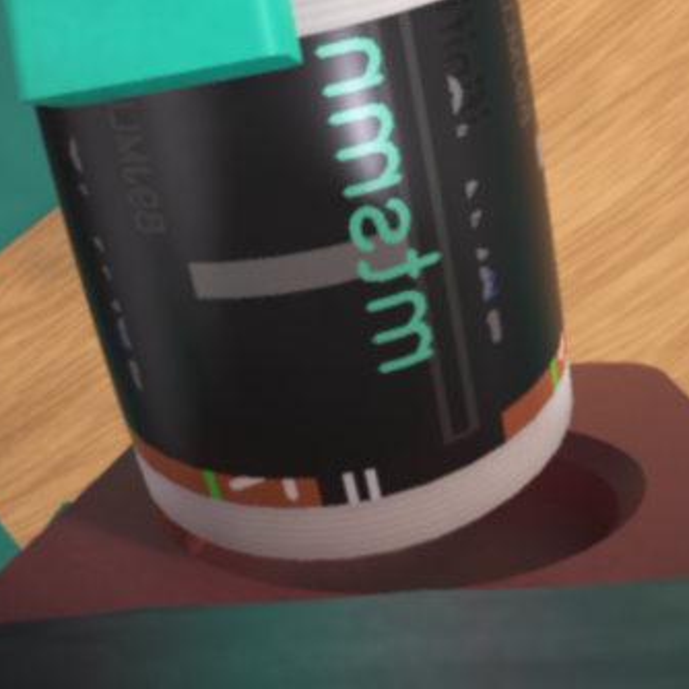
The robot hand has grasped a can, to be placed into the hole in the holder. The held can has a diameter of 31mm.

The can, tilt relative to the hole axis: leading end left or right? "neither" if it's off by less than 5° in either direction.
Right
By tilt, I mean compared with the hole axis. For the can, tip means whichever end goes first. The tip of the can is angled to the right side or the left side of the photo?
It is angled to the right side.
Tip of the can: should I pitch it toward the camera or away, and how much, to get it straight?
Toward, 17°
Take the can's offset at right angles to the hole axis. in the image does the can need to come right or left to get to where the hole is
right
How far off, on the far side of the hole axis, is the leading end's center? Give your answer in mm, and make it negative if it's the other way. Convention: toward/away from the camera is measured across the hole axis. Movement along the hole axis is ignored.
-4.1
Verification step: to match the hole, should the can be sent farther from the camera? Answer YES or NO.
YES
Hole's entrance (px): (399, 486)
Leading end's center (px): (358, 438)
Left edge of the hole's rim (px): (183, 490)
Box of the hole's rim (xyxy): [180, 424, 619, 579]
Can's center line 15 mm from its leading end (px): (318, 259)
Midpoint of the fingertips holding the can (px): (249, 99)
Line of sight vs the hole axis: 69°
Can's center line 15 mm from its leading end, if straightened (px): (348, 239)
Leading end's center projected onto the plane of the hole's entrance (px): (362, 507)
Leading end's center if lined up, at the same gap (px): (396, 421)
